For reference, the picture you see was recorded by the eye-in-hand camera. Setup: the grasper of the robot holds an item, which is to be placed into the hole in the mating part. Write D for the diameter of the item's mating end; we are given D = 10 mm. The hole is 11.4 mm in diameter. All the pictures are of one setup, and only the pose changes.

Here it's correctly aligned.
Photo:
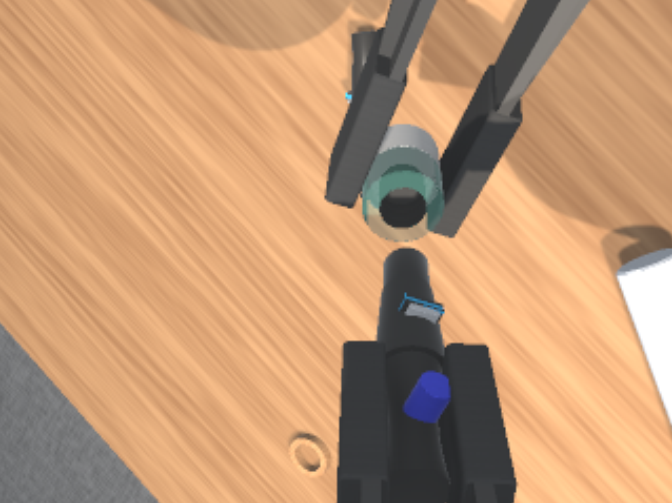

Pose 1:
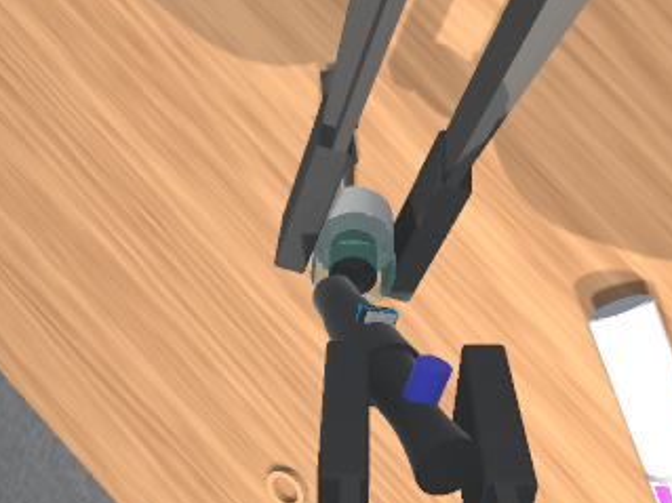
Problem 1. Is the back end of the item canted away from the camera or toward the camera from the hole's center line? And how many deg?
11° toward
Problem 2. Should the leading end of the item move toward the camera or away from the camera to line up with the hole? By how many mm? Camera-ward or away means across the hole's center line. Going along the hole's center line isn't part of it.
1 mm away
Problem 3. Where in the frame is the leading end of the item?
(332, 294)
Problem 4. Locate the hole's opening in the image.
(352, 276)
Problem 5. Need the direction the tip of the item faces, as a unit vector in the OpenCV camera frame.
[-0.27, -0.56, 0.78]

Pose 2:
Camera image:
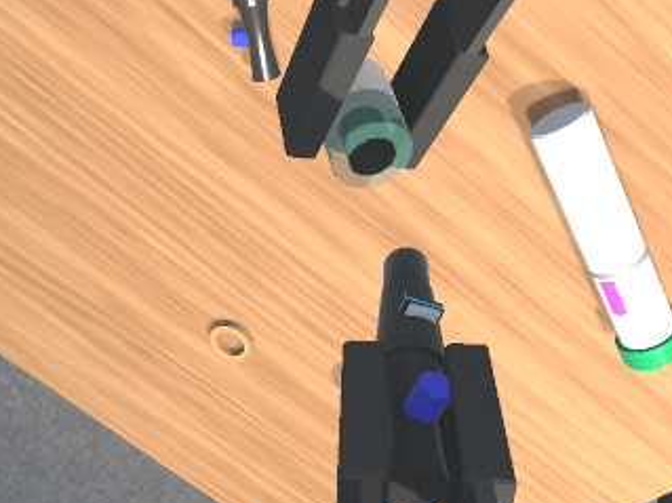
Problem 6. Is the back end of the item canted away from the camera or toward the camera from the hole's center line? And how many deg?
18° toward
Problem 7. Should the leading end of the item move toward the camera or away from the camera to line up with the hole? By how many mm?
5 mm toward
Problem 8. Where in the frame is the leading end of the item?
(405, 265)
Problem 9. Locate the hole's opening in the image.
(372, 157)
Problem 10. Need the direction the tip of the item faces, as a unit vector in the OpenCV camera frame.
[0.07, -0.72, 0.69]

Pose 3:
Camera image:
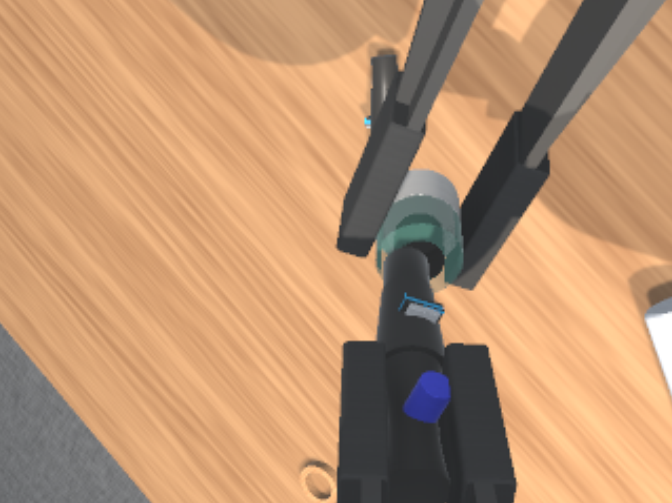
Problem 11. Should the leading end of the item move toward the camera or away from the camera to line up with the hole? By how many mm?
2 mm away
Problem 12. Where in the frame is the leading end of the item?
(405, 265)
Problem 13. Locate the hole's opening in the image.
(419, 261)
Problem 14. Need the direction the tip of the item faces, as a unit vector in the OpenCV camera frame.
[0.07, -0.72, 0.69]

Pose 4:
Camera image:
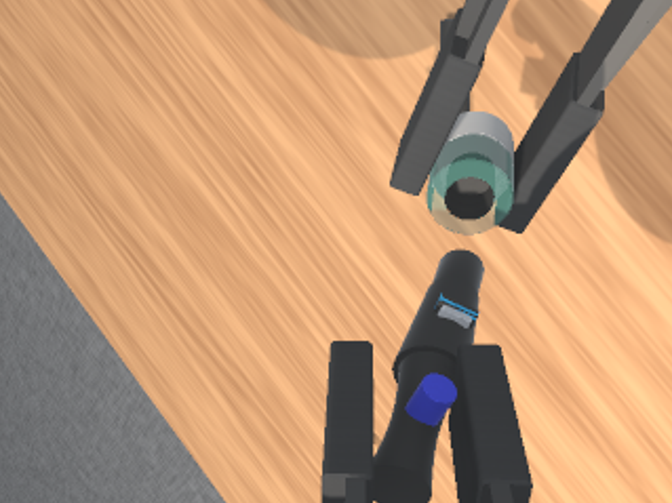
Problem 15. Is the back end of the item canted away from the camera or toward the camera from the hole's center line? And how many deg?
0°
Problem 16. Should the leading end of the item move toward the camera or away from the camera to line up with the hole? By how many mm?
5 mm toward
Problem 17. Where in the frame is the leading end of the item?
(461, 267)
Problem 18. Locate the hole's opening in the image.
(469, 199)
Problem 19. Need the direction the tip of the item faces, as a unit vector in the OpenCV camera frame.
[0.30, -0.70, 0.65]

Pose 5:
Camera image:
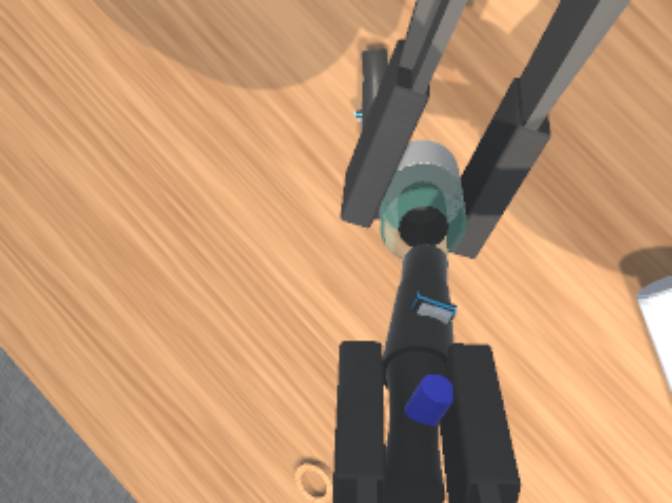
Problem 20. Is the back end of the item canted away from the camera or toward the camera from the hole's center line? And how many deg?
2° away
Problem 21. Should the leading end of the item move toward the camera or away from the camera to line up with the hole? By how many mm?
2 mm toward
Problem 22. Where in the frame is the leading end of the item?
(425, 262)
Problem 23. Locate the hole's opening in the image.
(423, 228)
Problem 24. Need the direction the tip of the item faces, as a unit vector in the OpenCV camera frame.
[0.15, -0.73, 0.66]

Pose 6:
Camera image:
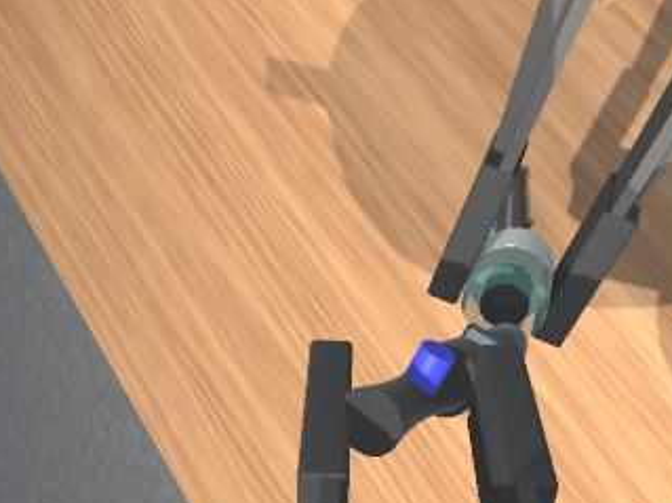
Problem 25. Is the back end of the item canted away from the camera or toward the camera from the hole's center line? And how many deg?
14° toward
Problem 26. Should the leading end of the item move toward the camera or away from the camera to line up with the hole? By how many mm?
5 mm toward
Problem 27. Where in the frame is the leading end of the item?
(507, 344)
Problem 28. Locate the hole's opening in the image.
(504, 306)
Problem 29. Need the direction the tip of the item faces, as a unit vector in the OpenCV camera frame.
[0.56, -0.27, 0.79]

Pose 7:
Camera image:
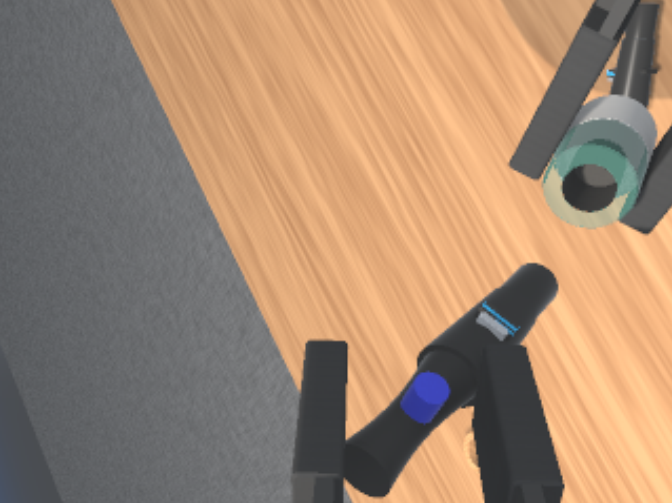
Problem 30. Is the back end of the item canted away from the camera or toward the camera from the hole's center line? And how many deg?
2° away
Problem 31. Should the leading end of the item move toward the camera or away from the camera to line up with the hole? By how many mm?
14 mm toward
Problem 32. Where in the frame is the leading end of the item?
(537, 282)
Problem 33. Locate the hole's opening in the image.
(588, 188)
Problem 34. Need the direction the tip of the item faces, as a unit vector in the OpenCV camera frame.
[0.62, -0.59, 0.51]
